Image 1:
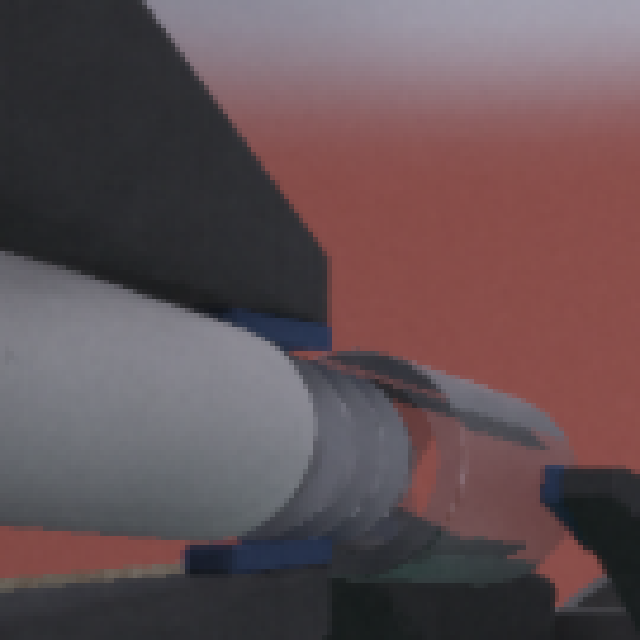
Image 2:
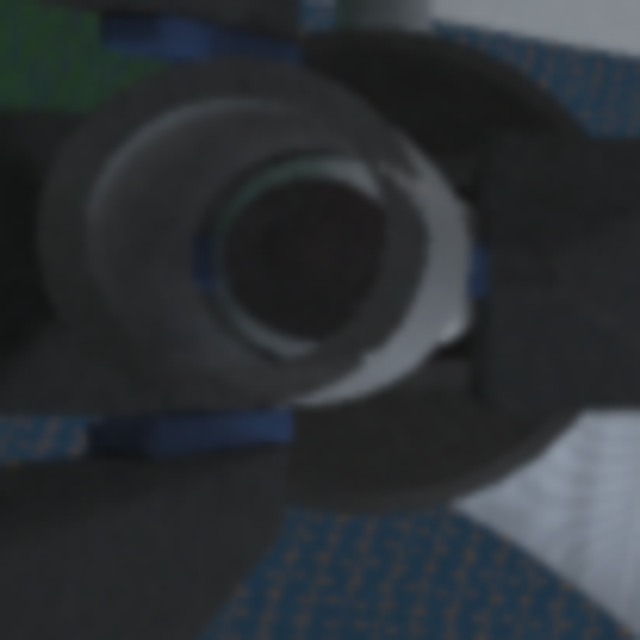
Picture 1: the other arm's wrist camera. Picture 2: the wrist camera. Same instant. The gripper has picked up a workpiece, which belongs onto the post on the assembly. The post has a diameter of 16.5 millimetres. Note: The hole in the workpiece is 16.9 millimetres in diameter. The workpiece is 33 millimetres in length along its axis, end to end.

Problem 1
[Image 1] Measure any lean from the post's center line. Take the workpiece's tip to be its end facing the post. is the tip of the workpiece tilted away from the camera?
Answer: yes

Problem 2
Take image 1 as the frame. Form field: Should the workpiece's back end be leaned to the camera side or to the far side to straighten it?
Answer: The back end should be leaned 2° to the far side.

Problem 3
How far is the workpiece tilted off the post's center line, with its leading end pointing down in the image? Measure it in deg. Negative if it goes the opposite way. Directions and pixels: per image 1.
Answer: +1
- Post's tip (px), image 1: (348, 462)
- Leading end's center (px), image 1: (351, 463)
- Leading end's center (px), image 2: (313, 258)
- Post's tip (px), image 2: (315, 259)
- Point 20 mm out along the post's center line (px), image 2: (272, 256)
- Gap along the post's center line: 0.5 mm
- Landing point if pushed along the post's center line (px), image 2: (315, 258)
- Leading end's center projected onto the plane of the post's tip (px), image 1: (348, 462)

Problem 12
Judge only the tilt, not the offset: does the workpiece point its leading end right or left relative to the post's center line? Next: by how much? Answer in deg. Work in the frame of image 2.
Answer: 0°
